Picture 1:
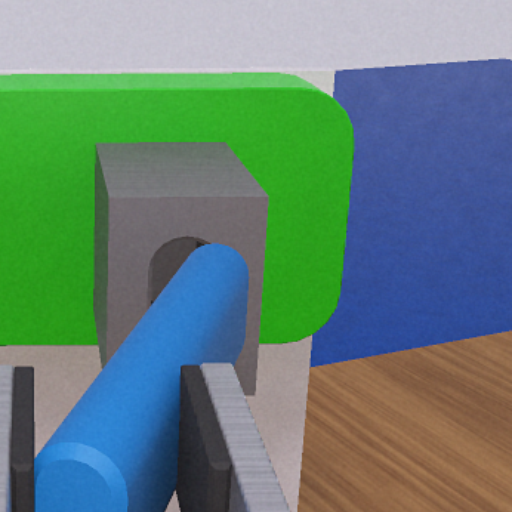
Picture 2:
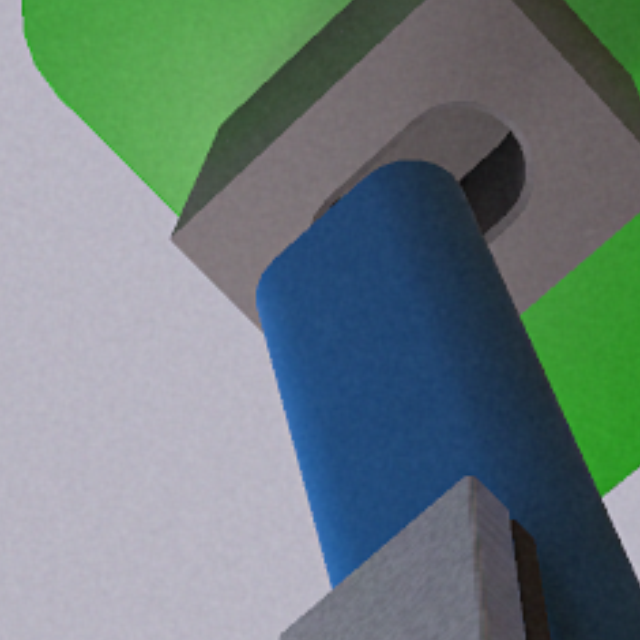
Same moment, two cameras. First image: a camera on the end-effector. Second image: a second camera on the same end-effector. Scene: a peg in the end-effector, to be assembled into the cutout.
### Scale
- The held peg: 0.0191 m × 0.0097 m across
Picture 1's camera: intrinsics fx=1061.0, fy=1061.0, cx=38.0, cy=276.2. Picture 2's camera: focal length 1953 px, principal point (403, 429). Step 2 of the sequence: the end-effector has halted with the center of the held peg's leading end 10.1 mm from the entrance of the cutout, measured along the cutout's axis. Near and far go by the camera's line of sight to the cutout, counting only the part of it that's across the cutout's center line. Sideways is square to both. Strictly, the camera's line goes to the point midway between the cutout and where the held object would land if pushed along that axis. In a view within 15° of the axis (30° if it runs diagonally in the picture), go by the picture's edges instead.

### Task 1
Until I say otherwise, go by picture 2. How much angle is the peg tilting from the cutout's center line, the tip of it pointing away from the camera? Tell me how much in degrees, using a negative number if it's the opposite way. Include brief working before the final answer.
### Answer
Tip at (357, 246)
20 mm back along its center line: (411, 397)
If it were straight, that would be at (345, 332)
The difference has a component of 65.0 px further from the camera
At about 13.49 px/mm, that's 65.0 / 13.49 = 4.8 mm
Its tail end leans asin(4.8 / 20) = 14° that way, so its tip points nearer to the camera
Answer: -14

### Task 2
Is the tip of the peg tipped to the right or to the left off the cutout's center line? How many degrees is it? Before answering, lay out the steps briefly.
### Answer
Tip at (357, 246)
20 mm back along its center line: (411, 397)
If it were straight, that would be at (345, 332)
The difference has a component of 71.0 px to the right
At about 14.35 px/mm, that's 71.0 / 14.35 = 4.9 mm
Its tail end leans asin(4.9 / 20) = 14° that way, so its tip points to the left
Answer: 14° left
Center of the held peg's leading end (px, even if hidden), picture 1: (216, 302)
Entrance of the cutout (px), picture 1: (184, 300)
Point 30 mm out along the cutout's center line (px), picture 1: (214, 378)
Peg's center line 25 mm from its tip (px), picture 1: (178, 363)
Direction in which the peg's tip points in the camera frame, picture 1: [0.34, -0.30, 0.89]
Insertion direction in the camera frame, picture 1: [0.00, -0.33, 0.94]
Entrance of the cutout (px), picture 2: (420, 210)
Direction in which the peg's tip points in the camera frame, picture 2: [-0.21, -0.60, 0.77]
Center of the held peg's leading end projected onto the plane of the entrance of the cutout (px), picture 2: (362, 210)
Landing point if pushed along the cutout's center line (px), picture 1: (205, 279)
